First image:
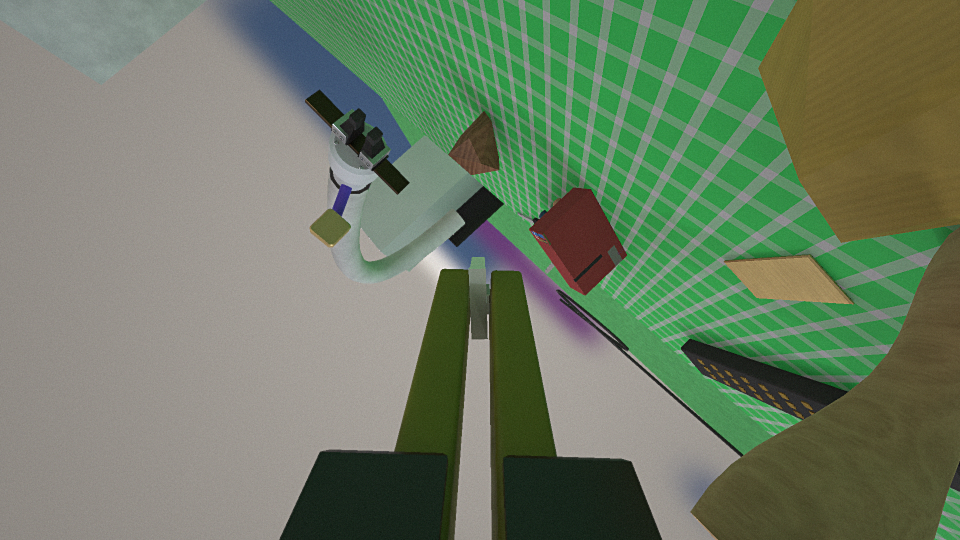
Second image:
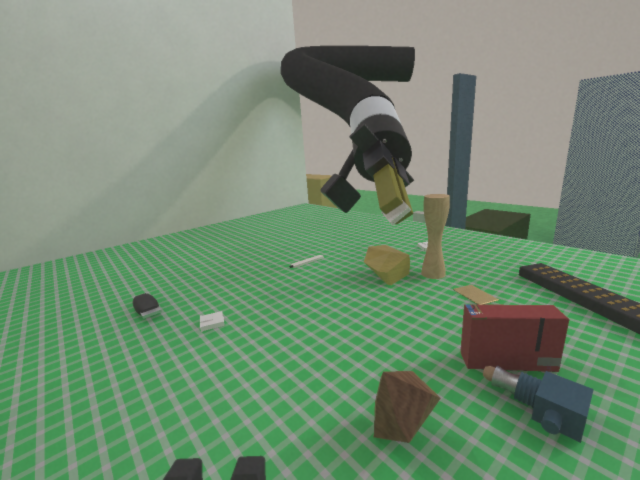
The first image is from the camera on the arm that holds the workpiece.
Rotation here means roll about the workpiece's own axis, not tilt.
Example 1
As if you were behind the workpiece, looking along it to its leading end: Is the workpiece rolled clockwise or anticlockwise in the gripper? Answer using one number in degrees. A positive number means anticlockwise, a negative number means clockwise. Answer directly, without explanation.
3.5

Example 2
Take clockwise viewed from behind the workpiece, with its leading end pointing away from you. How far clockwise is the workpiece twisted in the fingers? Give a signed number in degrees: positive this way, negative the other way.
-3.5

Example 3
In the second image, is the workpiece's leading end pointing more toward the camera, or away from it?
toward
